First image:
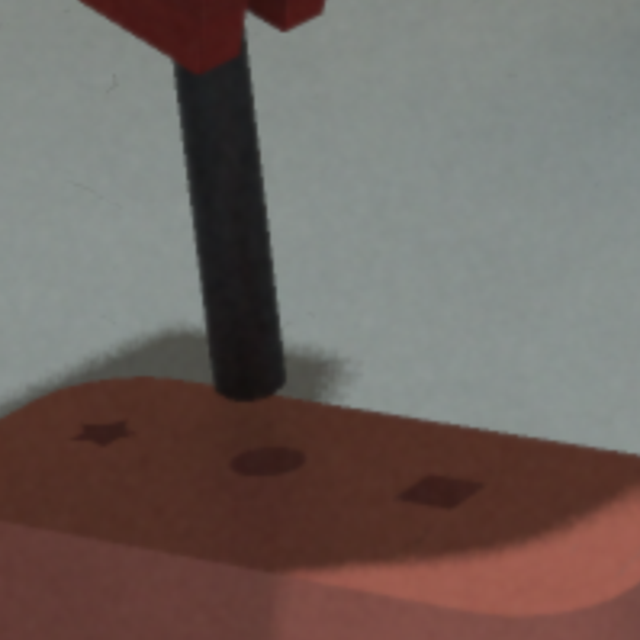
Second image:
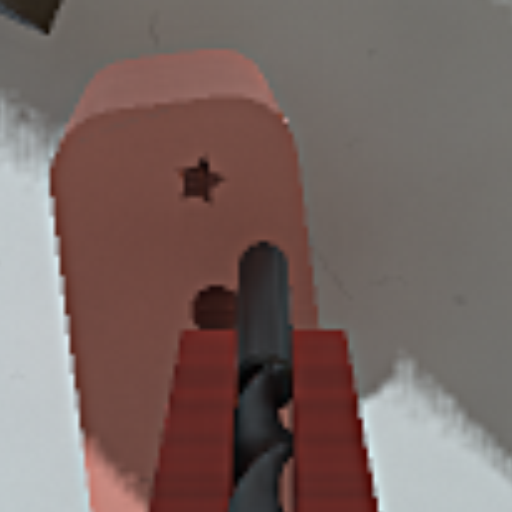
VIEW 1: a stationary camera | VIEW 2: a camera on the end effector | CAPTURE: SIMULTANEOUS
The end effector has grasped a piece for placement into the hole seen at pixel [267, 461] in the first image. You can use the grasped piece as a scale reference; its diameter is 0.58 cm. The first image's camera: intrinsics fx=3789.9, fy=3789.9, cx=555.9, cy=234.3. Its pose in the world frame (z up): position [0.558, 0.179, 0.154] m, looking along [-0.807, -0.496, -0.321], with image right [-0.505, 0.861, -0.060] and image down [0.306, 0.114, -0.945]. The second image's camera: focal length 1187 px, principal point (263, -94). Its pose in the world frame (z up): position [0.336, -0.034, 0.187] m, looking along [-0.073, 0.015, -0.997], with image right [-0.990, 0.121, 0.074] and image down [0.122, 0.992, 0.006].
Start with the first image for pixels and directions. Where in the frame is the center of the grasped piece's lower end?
(250, 389)
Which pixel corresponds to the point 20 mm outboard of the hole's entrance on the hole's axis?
(245, 216)
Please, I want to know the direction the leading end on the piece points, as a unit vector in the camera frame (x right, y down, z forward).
[0.08, 0.92, 0.39]
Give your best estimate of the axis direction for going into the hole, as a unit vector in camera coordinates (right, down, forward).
[0.06, 0.95, 0.32]
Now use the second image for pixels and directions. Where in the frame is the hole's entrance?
(215, 310)
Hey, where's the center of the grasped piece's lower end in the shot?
(263, 264)
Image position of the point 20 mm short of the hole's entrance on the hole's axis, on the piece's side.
(222, 377)
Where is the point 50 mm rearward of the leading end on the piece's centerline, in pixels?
(263, 491)
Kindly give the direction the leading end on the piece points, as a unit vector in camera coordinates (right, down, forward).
[0.00, -0.04, 1.00]
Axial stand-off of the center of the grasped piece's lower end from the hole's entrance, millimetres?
2.9 mm
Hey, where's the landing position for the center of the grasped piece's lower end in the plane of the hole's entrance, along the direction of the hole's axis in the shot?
(261, 257)
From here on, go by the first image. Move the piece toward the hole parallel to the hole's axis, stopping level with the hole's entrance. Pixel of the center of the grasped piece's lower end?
(254, 423)
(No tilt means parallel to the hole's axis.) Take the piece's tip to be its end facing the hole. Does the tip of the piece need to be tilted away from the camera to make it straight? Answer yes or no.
no
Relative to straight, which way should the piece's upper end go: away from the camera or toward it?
Its upper end should go away from the camera.
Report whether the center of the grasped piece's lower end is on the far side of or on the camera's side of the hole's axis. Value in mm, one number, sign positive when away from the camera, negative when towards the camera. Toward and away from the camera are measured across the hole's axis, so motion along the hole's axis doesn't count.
8.4
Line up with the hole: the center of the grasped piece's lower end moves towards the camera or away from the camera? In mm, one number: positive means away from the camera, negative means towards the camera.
-8.4
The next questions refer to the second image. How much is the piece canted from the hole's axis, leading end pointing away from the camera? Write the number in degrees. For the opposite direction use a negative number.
-1
